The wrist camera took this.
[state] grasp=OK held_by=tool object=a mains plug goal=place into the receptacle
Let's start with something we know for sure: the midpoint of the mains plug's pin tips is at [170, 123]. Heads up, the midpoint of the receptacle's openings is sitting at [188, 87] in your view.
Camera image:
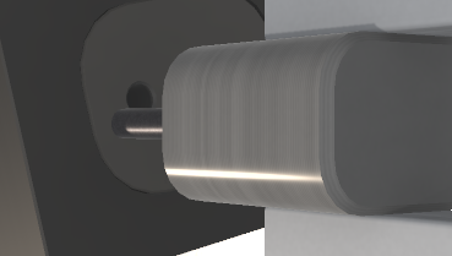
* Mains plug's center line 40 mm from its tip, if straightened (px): [370, 94]
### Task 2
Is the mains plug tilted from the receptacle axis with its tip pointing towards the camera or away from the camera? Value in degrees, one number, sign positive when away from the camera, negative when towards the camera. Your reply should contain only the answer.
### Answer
-5
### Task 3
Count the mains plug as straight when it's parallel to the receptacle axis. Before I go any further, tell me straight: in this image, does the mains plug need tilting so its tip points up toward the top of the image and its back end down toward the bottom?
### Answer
No
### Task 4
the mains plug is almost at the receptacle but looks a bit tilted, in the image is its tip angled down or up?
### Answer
its tip is angled up.
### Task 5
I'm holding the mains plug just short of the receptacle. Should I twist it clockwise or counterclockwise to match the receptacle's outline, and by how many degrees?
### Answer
Counterclockwise, 11 degrees.
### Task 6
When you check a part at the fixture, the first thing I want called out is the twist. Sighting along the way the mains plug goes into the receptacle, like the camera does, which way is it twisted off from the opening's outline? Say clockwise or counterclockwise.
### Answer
clockwise
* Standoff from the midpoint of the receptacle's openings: 7.2 mm
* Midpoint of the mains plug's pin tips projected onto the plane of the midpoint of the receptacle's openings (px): [144, 127]
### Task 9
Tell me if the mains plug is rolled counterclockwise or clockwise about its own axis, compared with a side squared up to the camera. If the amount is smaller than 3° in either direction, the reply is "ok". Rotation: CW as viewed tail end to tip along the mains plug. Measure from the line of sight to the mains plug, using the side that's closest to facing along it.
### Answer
ok
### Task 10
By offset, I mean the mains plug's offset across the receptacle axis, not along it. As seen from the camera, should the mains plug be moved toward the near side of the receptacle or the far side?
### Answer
far
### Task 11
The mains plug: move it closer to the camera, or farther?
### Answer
Farther
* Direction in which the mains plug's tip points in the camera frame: [-0.49, 0.00, 0.87]
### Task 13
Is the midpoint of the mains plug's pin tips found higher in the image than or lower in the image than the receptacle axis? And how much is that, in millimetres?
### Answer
Lower, 5.1 mm
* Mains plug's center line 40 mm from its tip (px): [393, 123]
